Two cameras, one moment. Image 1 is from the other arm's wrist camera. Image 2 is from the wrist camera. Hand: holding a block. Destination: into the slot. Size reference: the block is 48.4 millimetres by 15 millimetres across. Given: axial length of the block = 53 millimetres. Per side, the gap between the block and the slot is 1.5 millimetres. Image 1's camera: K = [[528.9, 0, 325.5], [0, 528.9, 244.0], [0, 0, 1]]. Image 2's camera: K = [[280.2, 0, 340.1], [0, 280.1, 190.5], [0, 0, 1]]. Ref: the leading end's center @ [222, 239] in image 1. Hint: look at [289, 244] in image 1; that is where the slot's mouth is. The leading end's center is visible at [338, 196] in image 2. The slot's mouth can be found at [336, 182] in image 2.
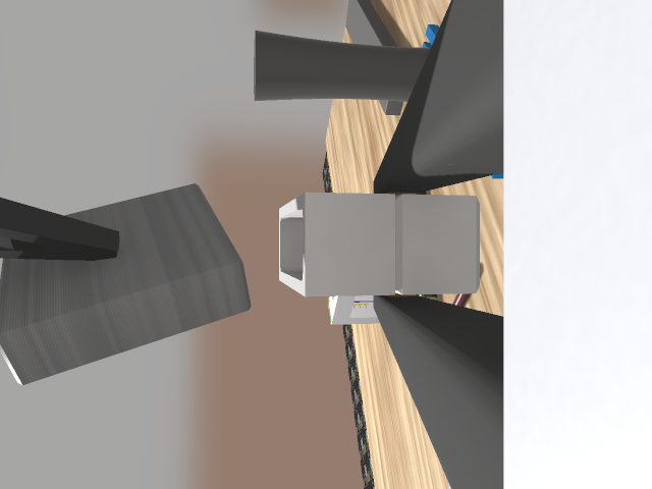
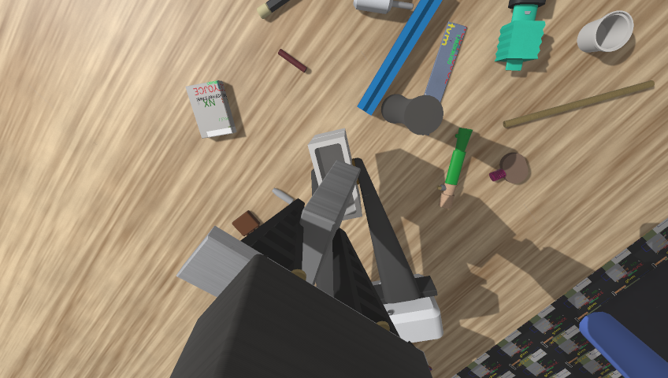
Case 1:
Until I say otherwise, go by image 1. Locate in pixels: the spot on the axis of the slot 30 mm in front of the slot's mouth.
[182, 244]
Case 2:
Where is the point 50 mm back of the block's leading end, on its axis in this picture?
[25, 295]
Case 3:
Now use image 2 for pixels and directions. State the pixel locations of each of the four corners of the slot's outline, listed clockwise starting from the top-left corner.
[313, 148], [340, 142], [356, 213], [332, 218]
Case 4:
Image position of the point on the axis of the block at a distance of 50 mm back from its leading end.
[309, 250]
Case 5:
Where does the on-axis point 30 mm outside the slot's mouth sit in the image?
[334, 198]
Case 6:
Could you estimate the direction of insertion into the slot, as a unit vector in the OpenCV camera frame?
[0.02, -0.34, 0.94]
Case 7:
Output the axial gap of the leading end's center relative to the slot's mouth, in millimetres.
19 mm
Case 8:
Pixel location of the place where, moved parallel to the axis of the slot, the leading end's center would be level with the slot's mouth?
[339, 186]
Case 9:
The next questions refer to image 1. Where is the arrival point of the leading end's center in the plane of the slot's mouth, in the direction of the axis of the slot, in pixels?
[291, 239]
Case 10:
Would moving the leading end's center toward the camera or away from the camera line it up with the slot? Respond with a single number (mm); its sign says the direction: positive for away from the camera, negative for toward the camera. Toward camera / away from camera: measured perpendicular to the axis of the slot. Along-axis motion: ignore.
+3
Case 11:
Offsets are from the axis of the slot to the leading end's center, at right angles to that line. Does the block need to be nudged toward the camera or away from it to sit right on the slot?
Away from it
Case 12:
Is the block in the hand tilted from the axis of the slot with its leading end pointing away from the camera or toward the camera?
away
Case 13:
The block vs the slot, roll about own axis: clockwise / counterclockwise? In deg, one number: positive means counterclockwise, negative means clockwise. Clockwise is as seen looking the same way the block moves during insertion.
-30.6
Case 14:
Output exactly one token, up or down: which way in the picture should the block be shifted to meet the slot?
down
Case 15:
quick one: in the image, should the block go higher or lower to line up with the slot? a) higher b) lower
b
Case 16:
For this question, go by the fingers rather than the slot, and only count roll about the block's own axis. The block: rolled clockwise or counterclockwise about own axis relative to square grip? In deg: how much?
counterclockwise, 26.1°
